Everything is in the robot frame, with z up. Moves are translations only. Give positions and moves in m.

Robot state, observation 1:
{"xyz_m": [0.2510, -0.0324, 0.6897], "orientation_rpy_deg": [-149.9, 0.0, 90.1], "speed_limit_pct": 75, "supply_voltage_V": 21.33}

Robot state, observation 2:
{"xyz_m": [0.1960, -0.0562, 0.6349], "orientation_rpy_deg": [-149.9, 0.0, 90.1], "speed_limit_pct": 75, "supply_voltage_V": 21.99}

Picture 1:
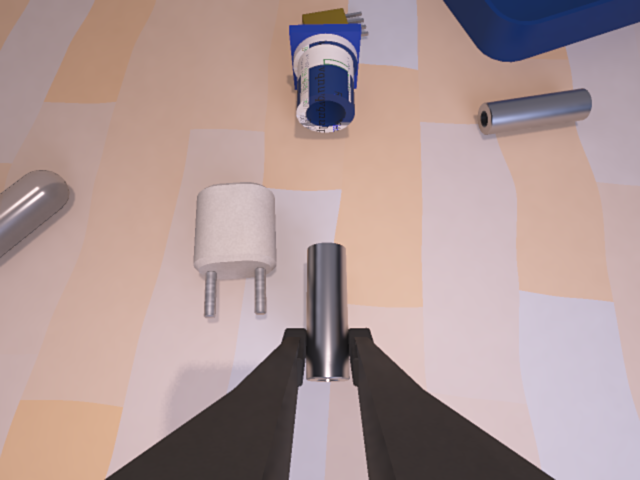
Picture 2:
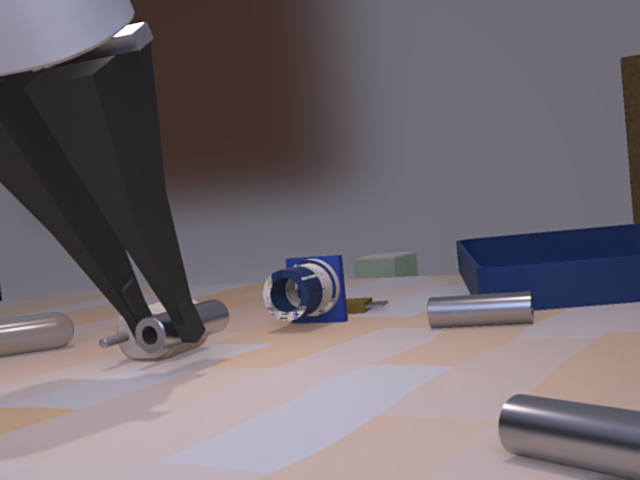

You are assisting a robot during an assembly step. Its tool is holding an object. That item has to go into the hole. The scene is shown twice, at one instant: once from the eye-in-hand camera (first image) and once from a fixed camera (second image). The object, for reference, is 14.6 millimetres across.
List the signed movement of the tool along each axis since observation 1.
[-0.0550, -0.0238, -0.0548]

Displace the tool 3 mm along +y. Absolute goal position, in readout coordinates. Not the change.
[0.1960, -0.0532, 0.6349]
